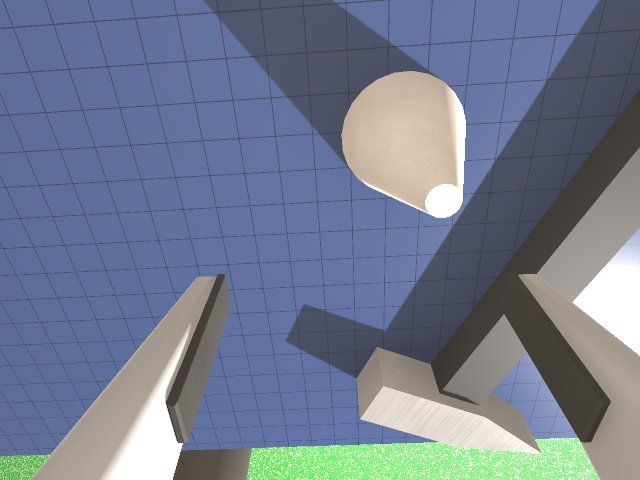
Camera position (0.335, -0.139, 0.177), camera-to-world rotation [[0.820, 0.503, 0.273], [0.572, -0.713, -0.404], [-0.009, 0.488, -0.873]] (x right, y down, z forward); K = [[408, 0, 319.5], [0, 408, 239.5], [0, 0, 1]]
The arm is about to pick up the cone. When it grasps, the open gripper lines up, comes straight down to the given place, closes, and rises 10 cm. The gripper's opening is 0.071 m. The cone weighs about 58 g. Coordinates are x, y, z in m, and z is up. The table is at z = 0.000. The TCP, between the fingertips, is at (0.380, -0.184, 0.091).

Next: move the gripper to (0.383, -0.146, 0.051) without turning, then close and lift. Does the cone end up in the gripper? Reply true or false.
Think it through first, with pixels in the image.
Open fingertips: (321, 136) and (551, 133)
Their height above the table: 0.051 m
Way in: clear.
The fingers overlap it by 0.006 m from their tips.
They meet a corner or a slope.
That's too steep for friction to hold.
Answer: false
